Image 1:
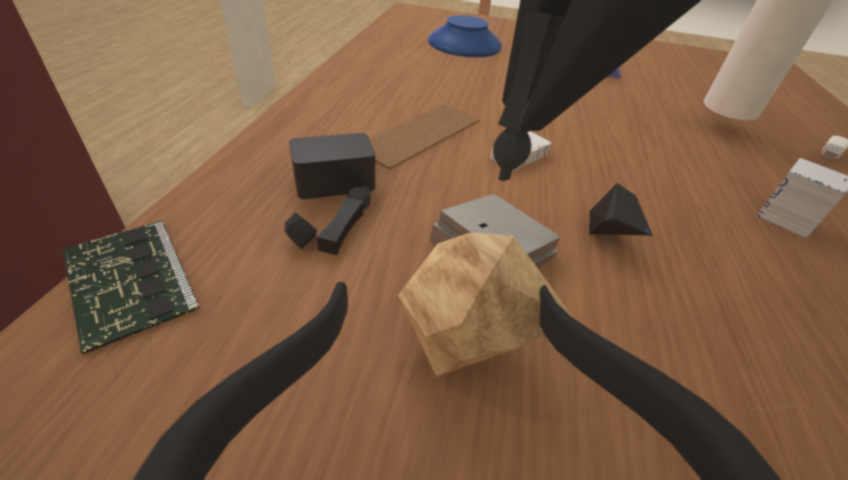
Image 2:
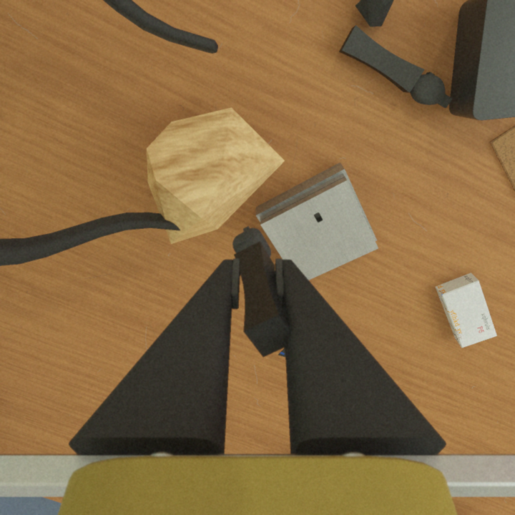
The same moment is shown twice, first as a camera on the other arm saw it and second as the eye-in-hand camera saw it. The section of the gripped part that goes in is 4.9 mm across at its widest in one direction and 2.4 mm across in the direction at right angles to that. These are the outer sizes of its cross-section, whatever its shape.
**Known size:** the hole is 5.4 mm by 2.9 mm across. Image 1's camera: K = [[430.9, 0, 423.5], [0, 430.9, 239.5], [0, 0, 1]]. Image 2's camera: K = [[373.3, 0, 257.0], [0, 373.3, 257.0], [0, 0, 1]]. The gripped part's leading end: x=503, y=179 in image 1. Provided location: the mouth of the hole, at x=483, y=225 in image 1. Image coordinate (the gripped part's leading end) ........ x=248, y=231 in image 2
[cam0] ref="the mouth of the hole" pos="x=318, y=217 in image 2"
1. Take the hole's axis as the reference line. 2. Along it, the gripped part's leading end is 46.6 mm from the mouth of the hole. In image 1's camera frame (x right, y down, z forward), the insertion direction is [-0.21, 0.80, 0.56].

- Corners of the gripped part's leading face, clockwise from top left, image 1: x=497, y=179, x=505, y=177, x=510, y=179, x=502, y=181
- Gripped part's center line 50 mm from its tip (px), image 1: x=540, y=42
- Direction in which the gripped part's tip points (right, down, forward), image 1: [-0.15, 0.85, 0.50]
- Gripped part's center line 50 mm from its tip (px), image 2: x=266, y=315
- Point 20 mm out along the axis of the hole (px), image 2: x=325, y=237
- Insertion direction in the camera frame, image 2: [-0.03, -0.56, 0.83]
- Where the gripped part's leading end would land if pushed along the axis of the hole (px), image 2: x=247, y=184
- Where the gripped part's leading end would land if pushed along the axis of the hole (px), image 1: x=471, y=269
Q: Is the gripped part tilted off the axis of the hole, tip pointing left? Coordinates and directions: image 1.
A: No
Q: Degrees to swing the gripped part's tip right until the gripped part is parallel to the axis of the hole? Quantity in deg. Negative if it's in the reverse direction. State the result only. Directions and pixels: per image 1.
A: -4
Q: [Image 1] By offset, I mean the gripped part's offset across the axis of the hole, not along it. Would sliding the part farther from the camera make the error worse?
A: No
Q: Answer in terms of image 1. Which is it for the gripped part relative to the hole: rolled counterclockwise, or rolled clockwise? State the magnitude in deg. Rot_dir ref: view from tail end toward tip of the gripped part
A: Unclear from this view: somewhere between 24° clockwise and 3° counterclockwise. A closer look or another angle would help.
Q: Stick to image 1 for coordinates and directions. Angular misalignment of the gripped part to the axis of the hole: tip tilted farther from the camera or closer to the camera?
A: Closer
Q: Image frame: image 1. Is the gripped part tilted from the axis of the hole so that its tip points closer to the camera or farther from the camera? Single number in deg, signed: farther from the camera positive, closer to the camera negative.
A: -3
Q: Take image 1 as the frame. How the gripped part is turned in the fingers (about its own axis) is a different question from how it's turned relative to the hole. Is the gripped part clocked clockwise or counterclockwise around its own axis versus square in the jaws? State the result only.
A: Counterclockwise
